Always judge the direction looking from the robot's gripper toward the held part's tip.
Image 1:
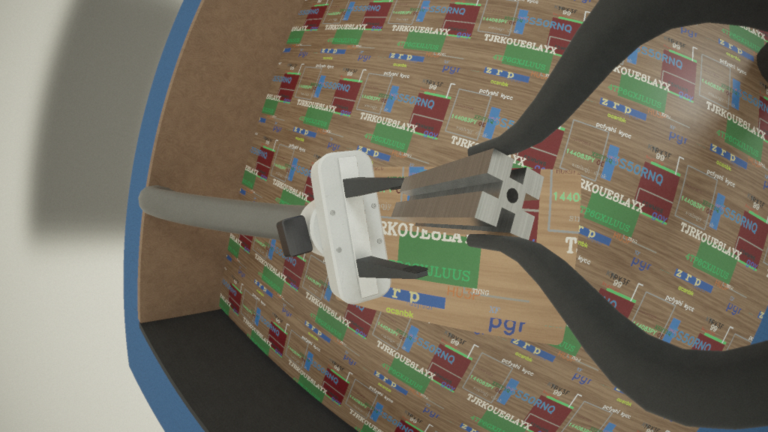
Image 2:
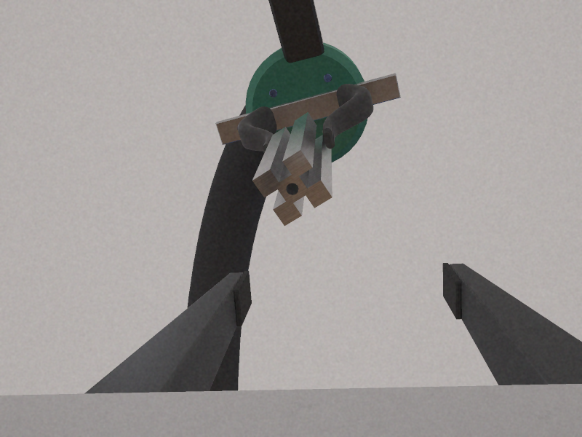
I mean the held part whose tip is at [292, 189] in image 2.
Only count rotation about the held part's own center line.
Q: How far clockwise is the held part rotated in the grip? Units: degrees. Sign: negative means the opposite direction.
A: +18.1
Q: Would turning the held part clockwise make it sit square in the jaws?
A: no
